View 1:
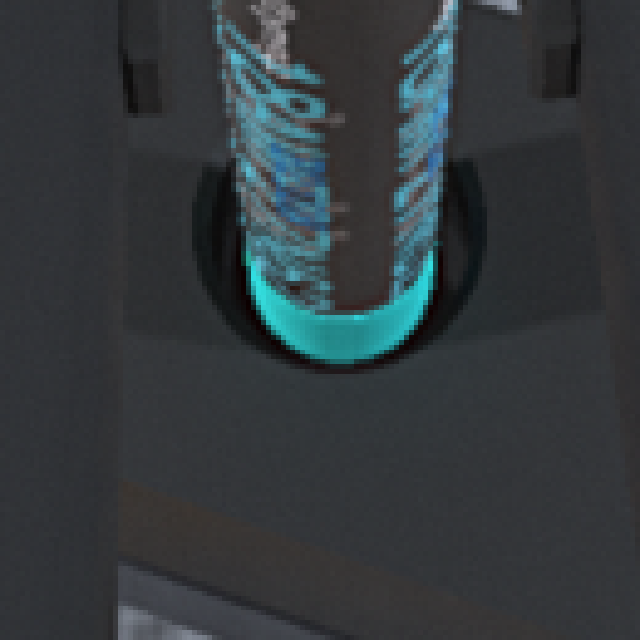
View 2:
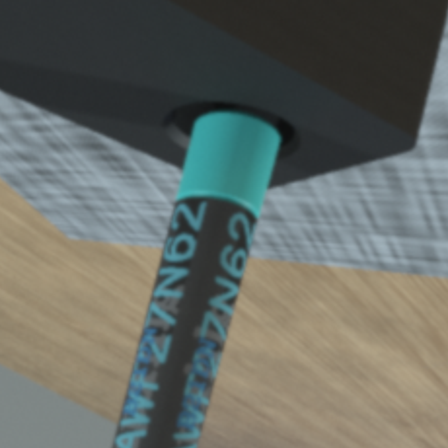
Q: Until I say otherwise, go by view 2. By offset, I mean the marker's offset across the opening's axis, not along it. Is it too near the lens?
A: Yes

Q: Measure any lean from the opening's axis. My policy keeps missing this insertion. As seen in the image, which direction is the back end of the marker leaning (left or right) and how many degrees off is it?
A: Left, 2 degrees

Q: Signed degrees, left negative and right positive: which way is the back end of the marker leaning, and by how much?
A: -2°

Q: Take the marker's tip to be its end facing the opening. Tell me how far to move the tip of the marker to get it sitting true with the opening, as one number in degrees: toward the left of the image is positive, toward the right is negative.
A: 2°

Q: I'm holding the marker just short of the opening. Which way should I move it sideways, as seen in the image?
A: Left.
